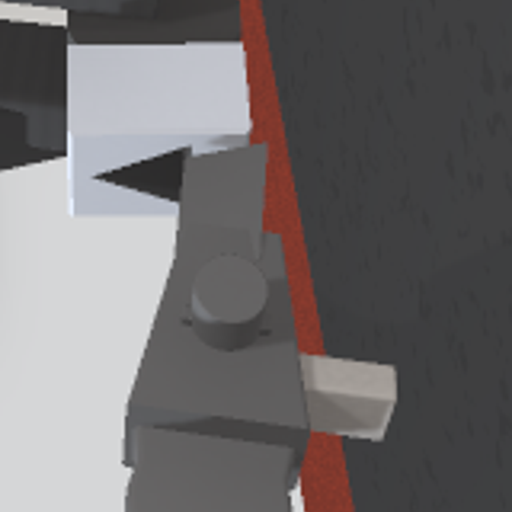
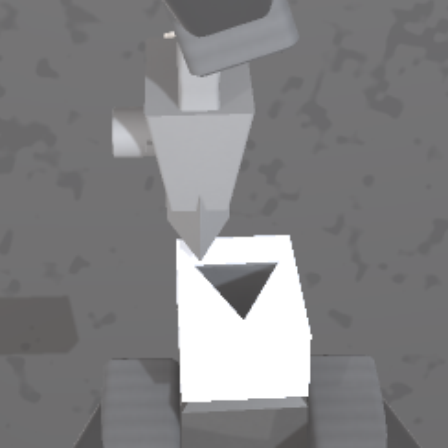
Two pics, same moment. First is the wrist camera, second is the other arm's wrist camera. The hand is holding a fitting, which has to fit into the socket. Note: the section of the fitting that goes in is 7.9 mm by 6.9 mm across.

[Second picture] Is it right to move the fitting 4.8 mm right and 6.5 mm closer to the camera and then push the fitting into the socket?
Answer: No. Tilt the fitting's back end 8 deg farther from the camera, pivoting on its tip. Then make that move, and push it straight in.
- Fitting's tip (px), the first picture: (237, 162)
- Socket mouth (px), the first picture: (156, 176)
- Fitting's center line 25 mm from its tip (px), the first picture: (213, 445)
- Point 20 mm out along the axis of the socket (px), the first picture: (166, 393)
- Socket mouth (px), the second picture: (238, 281)
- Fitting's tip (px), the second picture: (198, 233)
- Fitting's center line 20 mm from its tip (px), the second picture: (197, 109)
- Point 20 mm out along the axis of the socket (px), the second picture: (239, 137)
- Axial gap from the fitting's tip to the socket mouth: 1.4 mm
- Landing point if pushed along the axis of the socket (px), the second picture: (199, 242)
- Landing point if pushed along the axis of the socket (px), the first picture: (236, 149)
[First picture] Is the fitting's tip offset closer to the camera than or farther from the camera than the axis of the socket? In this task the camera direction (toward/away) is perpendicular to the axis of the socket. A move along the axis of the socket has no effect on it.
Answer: Closer
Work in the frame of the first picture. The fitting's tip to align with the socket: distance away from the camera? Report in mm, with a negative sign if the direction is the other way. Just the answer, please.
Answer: 3.8
